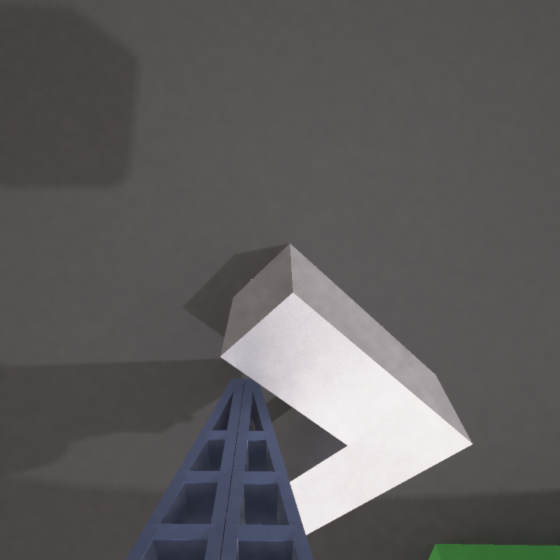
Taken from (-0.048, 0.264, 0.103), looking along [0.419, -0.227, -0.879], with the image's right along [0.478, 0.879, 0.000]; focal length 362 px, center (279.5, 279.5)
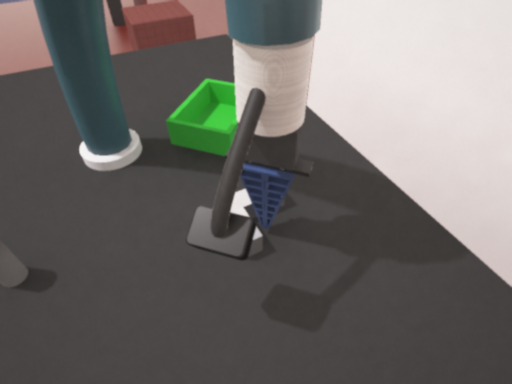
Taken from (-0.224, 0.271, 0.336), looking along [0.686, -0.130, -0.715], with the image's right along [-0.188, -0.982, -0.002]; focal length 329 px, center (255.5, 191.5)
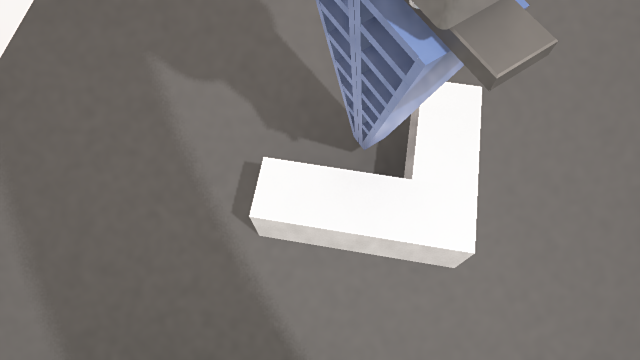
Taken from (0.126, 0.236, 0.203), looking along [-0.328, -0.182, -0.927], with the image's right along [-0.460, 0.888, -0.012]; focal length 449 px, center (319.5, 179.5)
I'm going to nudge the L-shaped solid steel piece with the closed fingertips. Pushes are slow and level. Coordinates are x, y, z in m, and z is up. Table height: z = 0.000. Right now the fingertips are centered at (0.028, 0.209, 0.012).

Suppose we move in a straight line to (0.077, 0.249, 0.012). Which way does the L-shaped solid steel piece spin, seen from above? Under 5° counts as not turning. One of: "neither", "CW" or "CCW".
CCW

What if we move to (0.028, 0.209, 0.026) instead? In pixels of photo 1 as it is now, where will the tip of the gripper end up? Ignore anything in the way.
(241, 427)

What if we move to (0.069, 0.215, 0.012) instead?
(312, 454)

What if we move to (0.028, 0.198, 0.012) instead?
(216, 403)
